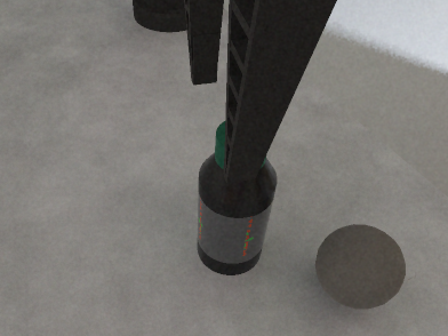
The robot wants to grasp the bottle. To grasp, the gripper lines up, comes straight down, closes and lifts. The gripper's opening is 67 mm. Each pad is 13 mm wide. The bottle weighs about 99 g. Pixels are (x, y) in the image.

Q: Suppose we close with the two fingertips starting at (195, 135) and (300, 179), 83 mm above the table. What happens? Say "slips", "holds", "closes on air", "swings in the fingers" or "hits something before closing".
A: holds
